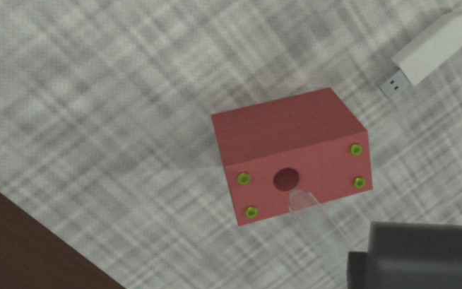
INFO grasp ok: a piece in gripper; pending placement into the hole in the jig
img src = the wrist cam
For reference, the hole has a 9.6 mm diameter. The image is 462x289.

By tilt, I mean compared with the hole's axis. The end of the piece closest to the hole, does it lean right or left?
It leans left.

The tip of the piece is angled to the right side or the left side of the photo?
It is angled to the left side.

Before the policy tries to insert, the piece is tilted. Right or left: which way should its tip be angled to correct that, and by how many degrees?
Right, 7 degrees

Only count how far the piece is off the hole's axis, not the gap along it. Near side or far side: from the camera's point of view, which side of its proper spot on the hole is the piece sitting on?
Near side
